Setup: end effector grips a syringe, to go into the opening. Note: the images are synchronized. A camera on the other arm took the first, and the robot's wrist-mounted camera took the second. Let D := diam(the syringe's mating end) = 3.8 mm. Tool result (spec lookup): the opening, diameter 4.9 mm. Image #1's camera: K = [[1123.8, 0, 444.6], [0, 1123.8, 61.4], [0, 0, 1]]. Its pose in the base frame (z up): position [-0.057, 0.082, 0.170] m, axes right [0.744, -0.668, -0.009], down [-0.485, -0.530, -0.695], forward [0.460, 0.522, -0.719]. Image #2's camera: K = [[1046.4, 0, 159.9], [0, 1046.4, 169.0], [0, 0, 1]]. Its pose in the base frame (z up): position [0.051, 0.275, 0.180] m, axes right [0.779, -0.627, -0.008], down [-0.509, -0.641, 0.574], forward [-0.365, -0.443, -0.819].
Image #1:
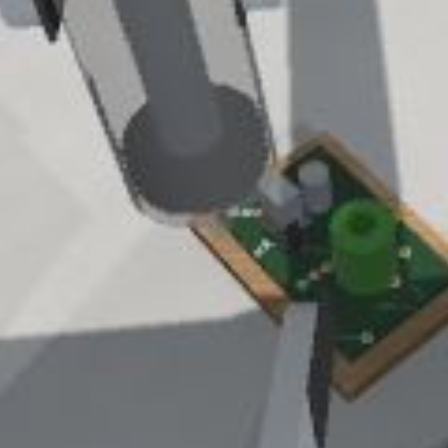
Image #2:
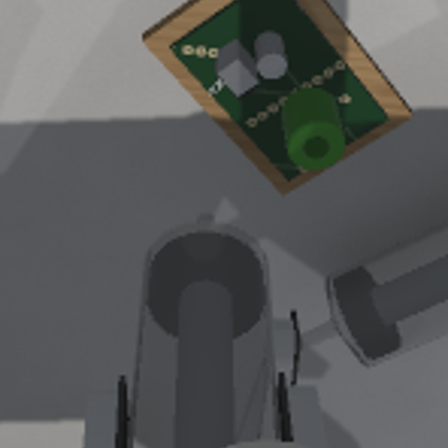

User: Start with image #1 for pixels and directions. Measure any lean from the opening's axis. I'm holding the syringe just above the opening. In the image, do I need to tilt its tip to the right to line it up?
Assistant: No
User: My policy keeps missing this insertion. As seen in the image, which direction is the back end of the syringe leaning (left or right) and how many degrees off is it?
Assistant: Left, 2 degrees
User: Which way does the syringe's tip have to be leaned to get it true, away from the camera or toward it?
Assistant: Away
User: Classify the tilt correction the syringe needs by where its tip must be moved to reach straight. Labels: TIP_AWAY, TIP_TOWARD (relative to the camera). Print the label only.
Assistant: TIP_AWAY
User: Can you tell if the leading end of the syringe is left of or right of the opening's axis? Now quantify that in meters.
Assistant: 0.022 m left
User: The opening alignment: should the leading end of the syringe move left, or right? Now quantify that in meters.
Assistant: 0.022 m right
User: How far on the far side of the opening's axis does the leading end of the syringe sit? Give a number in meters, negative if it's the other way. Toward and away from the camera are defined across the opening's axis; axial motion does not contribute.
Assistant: -0.004
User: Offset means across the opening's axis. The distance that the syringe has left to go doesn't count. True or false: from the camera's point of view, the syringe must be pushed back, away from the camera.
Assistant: True
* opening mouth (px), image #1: [361, 224]
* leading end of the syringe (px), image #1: [221, 230]
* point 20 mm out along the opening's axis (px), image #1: [353, 146]
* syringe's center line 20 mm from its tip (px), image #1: [195, 143]
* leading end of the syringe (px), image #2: [206, 219]
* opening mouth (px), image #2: [316, 147]
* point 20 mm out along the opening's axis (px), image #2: [330, 213]
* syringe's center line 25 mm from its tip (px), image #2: [205, 311]
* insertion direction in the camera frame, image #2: [0.01, -0.57, 0.82]
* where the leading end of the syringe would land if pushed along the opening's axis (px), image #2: [204, 183]
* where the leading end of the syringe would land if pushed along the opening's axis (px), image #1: [232, 272]
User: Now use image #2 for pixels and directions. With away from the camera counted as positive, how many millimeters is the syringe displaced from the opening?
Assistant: 5 mm
